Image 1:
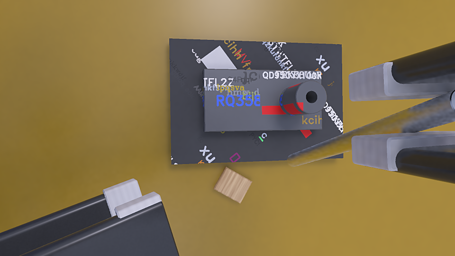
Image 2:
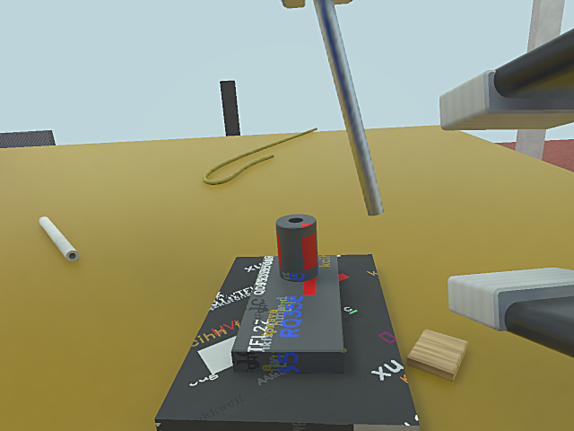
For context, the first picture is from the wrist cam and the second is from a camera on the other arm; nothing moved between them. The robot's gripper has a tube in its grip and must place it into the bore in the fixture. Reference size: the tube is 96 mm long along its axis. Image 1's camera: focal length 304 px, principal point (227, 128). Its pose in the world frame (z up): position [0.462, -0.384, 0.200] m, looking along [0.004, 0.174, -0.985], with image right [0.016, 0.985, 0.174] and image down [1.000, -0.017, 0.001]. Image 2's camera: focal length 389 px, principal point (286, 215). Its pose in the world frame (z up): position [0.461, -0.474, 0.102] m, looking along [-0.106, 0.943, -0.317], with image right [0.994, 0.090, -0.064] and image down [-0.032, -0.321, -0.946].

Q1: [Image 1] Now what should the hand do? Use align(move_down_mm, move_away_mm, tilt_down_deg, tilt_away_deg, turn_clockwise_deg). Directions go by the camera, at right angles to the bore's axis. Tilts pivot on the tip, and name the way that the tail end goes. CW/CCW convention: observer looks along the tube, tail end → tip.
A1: align(-33.8, 13.6, 13, 0, 0)
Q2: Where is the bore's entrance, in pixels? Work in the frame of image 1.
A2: (311, 97)
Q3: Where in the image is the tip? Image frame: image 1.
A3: (293, 160)
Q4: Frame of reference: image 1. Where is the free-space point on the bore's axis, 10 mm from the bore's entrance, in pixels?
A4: (320, 95)
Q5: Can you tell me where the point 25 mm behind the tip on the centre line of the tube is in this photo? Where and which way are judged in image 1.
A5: (314, 153)
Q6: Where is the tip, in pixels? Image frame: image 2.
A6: (376, 212)
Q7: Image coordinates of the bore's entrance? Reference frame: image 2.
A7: (295, 220)
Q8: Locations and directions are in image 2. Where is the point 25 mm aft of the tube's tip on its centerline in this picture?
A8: (360, 152)
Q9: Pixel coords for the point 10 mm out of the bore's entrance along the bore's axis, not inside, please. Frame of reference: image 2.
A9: (294, 198)
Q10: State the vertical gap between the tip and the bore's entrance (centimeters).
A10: 0.72
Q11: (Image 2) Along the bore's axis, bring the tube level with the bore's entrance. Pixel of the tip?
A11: (375, 229)
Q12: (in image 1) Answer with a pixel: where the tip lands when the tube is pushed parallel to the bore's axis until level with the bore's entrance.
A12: (287, 159)
